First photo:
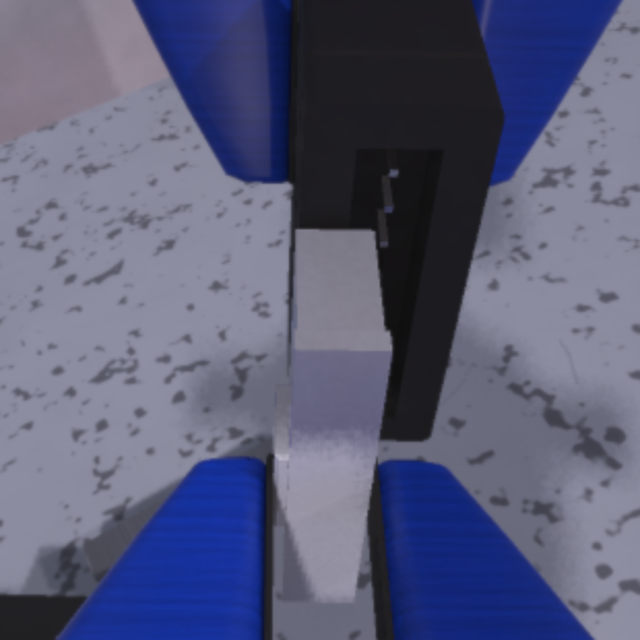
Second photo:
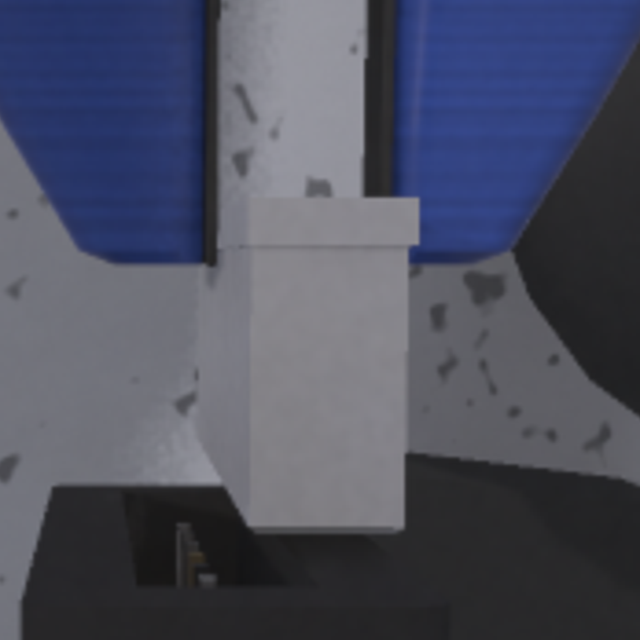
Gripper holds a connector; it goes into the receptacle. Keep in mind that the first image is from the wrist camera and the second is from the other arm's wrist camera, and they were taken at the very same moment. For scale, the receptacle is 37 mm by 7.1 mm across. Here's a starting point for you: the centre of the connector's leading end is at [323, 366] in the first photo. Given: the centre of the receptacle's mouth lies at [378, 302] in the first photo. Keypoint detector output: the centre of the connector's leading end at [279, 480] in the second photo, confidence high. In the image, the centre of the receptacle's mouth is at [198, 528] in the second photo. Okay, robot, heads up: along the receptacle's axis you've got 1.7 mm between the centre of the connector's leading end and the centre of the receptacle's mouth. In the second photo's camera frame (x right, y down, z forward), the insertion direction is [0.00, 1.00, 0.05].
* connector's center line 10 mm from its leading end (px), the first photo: [326, 452]
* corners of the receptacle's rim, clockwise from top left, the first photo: [356, 148], [444, 149], [395, 418], [329, 417]
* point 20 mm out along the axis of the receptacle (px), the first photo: [397, 492]
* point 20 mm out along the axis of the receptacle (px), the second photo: [200, 124]
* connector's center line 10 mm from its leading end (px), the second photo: [281, 296]
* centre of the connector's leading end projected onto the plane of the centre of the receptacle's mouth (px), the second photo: [279, 511]
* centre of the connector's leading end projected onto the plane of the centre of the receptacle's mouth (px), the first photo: [322, 353]
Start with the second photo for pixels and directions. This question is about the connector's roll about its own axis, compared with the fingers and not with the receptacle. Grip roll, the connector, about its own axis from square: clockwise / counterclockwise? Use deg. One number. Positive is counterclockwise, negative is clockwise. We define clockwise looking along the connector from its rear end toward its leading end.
0
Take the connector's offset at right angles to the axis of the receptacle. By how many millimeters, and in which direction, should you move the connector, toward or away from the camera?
8 mm toward the camera
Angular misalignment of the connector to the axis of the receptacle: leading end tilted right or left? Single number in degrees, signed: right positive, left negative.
0
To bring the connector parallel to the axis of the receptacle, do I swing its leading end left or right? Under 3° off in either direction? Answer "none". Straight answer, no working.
none
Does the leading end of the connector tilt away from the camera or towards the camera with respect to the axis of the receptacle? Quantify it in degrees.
2° away
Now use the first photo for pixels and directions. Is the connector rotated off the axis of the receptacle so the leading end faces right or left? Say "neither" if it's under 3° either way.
neither
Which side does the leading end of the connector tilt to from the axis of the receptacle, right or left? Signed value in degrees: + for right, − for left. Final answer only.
0
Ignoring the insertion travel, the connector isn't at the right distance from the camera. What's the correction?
Bring it closer to the camera.
